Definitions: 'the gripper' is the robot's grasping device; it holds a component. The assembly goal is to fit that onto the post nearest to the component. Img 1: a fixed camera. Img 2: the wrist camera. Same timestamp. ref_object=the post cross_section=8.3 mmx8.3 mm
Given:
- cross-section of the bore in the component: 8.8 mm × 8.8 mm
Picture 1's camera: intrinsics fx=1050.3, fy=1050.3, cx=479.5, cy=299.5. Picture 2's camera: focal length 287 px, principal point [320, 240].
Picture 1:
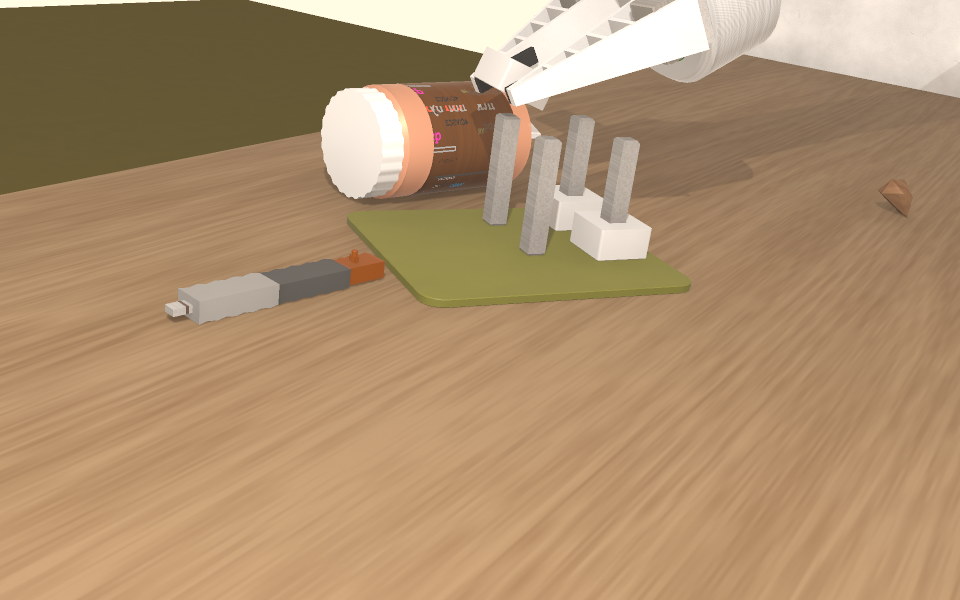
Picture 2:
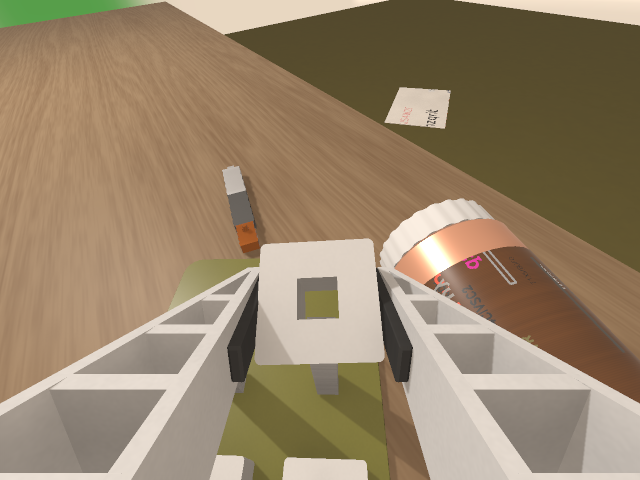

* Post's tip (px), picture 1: [508, 114]
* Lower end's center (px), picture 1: [507, 93]
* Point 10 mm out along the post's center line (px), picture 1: [511, 92]
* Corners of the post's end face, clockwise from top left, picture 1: [499, 112], [511, 113], [517, 116], [505, 116]
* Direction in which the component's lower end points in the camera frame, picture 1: [-0.44, 0.88, 0.21]
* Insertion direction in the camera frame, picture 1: [-0.12, 0.92, 0.38]
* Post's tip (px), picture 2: [320, 329]
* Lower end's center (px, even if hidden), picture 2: [322, 307]
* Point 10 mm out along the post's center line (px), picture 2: [317, 311]
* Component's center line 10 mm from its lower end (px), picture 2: [318, 301]
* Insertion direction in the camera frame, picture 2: [0.06, 0.67, 0.74]
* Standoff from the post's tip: 9.3 mm
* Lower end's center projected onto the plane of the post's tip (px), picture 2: [324, 324]
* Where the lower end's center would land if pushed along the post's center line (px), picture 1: [504, 114]
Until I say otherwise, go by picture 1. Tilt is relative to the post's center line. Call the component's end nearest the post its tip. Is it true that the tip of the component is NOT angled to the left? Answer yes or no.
no
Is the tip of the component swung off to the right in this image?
No.
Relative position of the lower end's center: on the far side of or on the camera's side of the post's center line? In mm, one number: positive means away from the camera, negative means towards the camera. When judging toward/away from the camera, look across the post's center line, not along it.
0.2
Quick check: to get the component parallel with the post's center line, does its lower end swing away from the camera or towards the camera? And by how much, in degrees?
Away, 9°
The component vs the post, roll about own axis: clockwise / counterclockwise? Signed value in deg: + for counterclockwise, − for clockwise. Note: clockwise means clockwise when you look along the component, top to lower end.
2
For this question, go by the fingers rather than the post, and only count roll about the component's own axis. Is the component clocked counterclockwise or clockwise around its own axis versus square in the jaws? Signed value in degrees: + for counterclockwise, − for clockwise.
1
